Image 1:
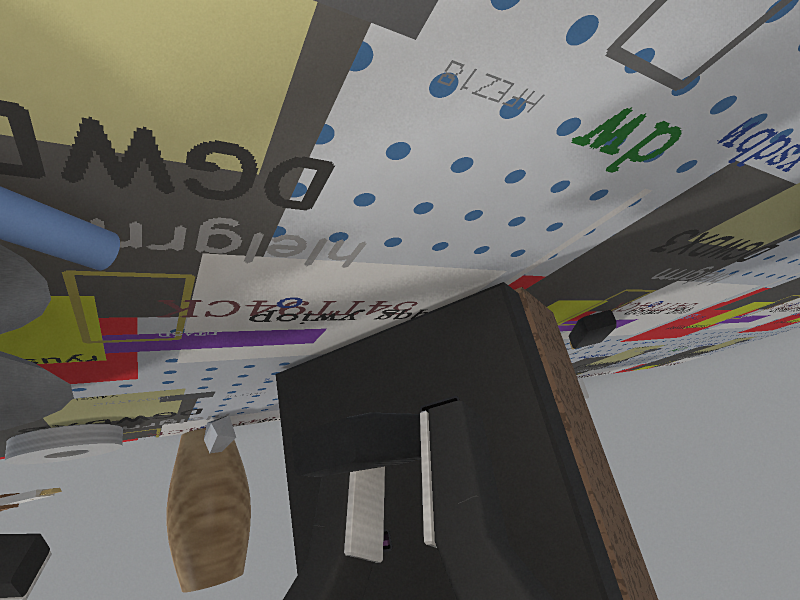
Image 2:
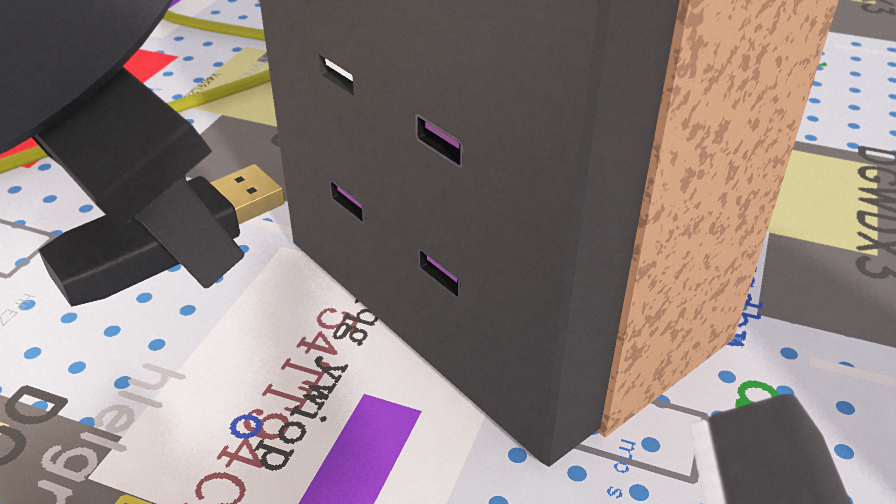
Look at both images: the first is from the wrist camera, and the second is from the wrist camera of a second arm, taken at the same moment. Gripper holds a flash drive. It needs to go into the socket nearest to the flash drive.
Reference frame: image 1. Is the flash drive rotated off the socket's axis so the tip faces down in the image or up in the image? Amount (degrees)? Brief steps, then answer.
Tip at (444, 437)
30 mm back along its center line: (381, 442)
If it were straight, that would be at (379, 447)
The difference has a component of 4.7 px up in the image
At about 5.24 px/mm, that's 4.7 / 5.24 = 0.9 mm
Its back end leans asin(0.9 / 30) = 2° that way, so its tip points down in the image
So: 2 degrees down
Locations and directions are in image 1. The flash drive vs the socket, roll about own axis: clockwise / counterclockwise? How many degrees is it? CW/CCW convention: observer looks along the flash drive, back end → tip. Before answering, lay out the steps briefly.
Across its tip, its midline runs from (442, 429) to (446, 446)
Matched to the socket, that would run from (442, 429) to (446, 446)
So it's rolled about 0°
So: 0 degrees
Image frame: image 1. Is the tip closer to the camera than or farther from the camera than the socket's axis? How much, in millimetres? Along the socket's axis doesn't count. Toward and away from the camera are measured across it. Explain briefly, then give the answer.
Image 1: tip at (444, 437), socket at (440, 410)
Image 2: tip at (270, 183), socket at (346, 201)
Let g be the gap along the axis, d the offset away from image 1's camera, and s the offset downward in image 1
s ≈ 7.4 mm
In image 1 it looks -0.5 mm out along the axis: 0.44 g + 0.9 d - 0.06 s = -0.5
In image 2 it looks 13.5 mm out along the axis: 0.9 g - 0.28 d - 0.33 s = 13.5
Solving: g = 15.4 mm, d = -7.6 mm
So: 7.6 mm closer
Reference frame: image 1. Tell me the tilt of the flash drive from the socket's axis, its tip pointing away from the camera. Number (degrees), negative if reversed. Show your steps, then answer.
Tip at (444, 437)
30 mm back along its center line: (381, 442)
If it were straight, that would be at (379, 447)
The difference has a component of 1.7 px closer to the camera
At about 4.13 px/mm, that's 1.7 / 4.13 = 0.4 mm
Its back end leans asin(0.4 / 30) = 1° that way, so its tip points farther from the camera
So: 1
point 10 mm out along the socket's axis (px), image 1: (425, 411)
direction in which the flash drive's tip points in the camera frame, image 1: [0.51, 0.24, 0.83]
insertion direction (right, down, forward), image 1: [0.52, 0.21, 0.83]
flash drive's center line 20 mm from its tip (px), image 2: (186, 219)
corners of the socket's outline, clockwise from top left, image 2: (330, 180), (361, 204), (363, 222), (332, 197)
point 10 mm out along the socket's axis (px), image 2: (310, 218)
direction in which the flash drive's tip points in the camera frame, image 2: [0.78, -0.42, 0.47]
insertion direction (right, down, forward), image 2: [0.76, -0.41, 0.50]
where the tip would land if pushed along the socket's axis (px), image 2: (328, 158)
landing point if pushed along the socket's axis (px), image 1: (466, 434)
